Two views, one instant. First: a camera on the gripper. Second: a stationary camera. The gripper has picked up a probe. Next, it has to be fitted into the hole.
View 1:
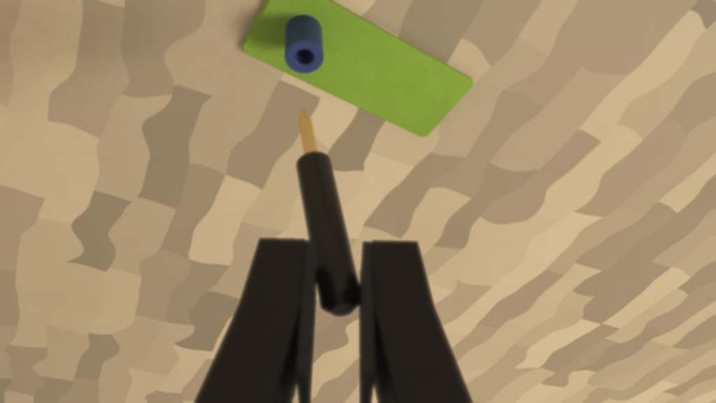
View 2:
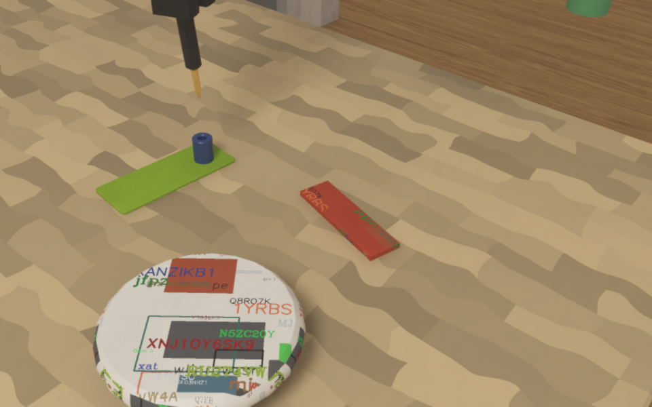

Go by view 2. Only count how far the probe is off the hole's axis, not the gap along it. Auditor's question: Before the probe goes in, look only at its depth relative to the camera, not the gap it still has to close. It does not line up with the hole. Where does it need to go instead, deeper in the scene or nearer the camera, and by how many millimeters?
Nearer the camera, 0.7 mm
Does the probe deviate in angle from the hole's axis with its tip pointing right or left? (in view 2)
Right
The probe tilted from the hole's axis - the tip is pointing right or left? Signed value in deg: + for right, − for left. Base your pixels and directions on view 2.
4
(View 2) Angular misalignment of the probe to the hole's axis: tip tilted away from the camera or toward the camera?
Away
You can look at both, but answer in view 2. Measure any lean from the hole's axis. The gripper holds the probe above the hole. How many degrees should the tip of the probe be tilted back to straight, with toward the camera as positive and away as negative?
+5°
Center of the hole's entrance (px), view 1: (304, 57)
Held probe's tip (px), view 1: (302, 108)
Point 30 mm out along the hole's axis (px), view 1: (306, 120)
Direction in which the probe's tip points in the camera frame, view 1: [-0.19, -0.74, 0.65]
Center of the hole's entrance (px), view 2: (202, 137)
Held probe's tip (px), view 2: (199, 98)
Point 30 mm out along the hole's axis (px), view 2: (197, 91)
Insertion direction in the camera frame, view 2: [-0.04, 0.79, 0.61]
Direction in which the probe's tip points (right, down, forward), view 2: [0.02, 0.72, 0.69]
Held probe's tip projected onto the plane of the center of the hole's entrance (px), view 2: (203, 136)
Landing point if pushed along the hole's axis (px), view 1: (301, 57)
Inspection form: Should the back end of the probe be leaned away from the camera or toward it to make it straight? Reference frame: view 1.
The back end should be leaned 2° toward the camera.
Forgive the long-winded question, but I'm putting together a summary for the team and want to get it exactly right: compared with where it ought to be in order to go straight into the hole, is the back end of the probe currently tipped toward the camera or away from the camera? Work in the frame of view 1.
Away
